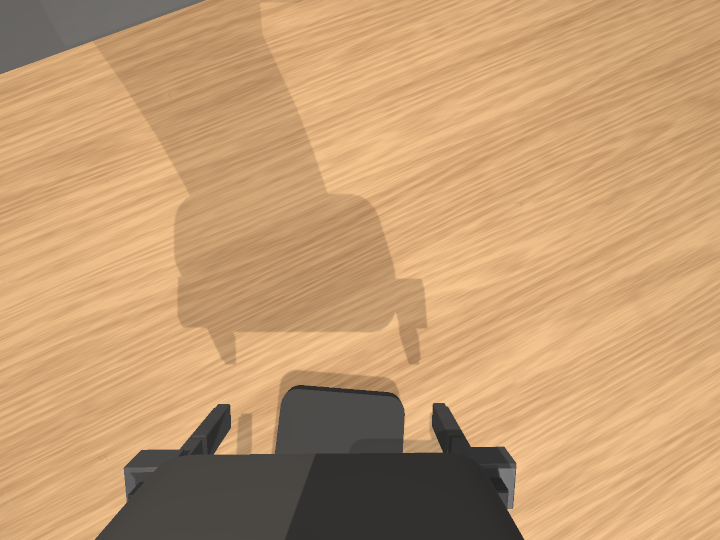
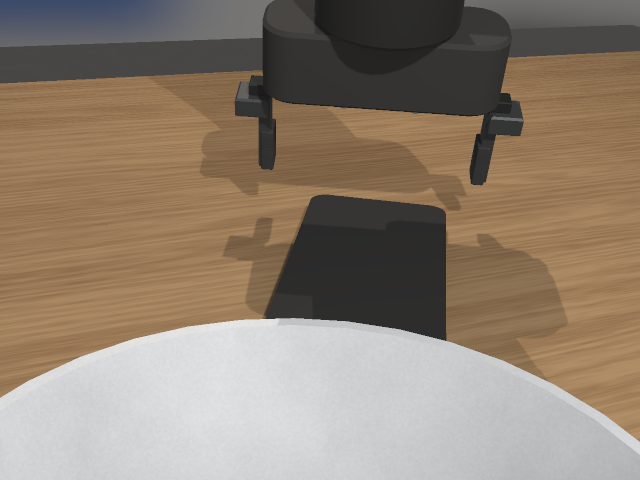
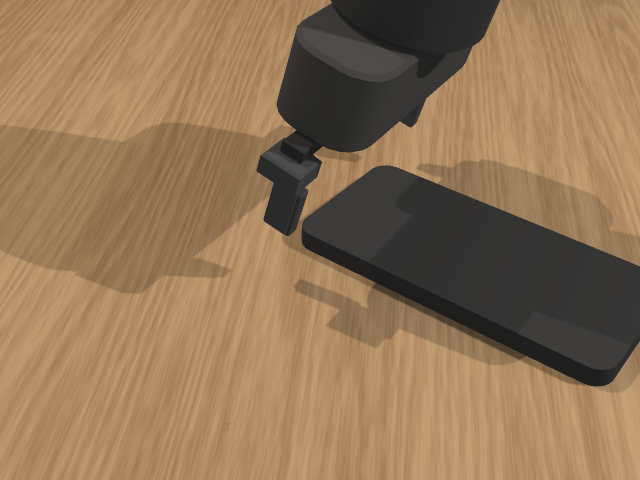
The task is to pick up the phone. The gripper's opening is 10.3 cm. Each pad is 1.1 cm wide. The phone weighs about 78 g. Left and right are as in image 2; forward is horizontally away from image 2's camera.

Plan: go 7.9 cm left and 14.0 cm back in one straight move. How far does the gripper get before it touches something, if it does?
All the way
